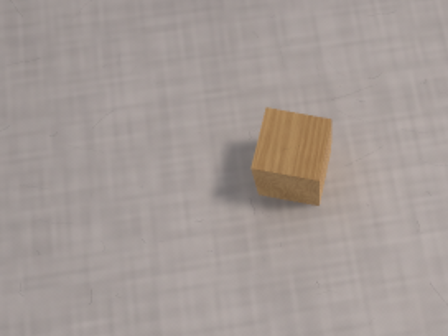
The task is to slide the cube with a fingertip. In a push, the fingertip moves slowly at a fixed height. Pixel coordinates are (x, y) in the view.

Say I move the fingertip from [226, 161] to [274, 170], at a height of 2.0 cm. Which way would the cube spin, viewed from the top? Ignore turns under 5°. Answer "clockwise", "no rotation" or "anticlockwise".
anticlockwise
